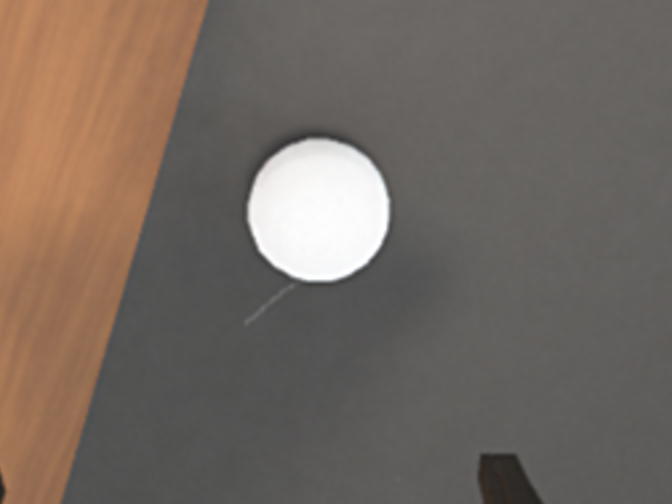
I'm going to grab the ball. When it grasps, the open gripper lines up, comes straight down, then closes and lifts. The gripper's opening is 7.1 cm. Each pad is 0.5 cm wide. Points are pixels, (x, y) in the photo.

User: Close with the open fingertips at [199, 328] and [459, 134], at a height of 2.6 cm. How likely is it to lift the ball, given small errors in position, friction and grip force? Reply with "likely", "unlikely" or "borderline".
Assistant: unlikely
